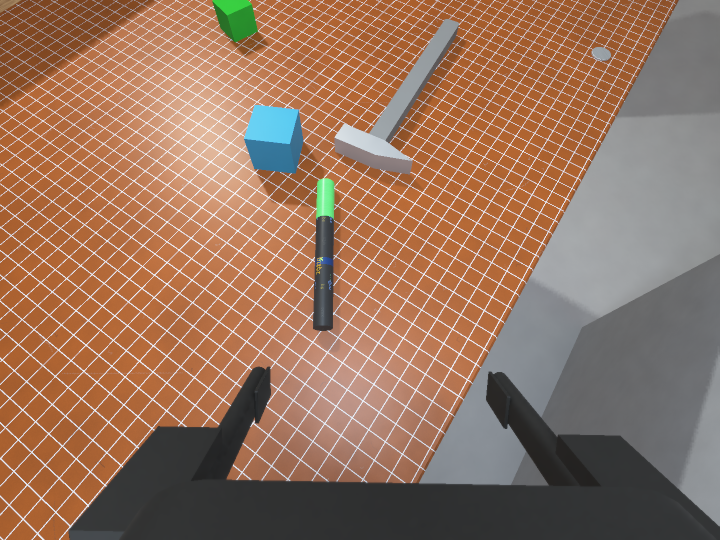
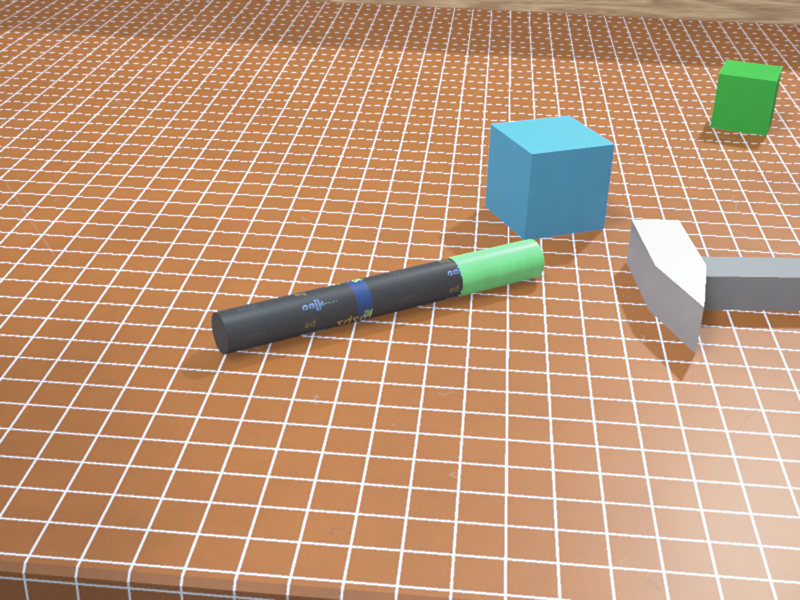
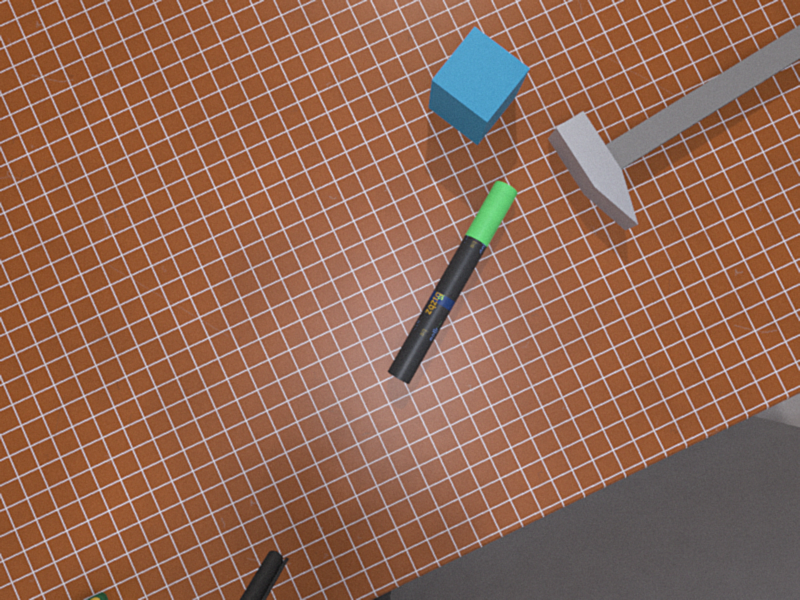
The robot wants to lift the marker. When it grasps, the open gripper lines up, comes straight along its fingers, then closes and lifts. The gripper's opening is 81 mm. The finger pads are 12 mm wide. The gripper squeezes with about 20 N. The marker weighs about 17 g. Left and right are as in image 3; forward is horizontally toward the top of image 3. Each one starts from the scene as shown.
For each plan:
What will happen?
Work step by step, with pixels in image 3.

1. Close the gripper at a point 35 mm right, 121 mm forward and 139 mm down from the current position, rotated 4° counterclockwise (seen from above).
Open fingertips: (387, 271) and (506, 332)
Their height above the table: 25 mm
Way in: clear.
Between the pads: nothing. They close 7 mm short of it.
Answer: The fingers miss it, and close on air.

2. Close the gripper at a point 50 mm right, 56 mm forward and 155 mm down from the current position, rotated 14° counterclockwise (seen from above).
Open fingertips: (408, 385) and (531, 425)
Their height above the table: 9 mm
Way in: a finger hits the marker at (402, 381).
Answer: A finger hits the marker on the way in.

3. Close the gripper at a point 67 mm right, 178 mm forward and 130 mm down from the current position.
Open fingertips: (444, 169) and (559, 240)
Their height above the table: 33 mm
Way in: clear.
Between the pads: nothing. They close 17 mm short of it.
Answer: The fingers miss it, and close on air.
